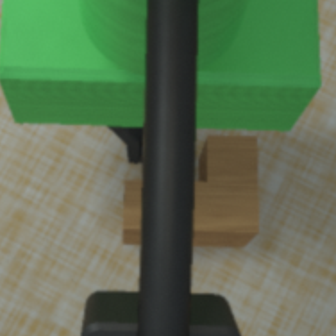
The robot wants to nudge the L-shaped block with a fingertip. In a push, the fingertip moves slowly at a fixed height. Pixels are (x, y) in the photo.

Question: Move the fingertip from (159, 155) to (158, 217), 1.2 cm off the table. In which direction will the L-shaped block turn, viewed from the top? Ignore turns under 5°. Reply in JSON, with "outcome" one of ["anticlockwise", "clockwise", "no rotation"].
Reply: {"outcome": "anticlockwise"}
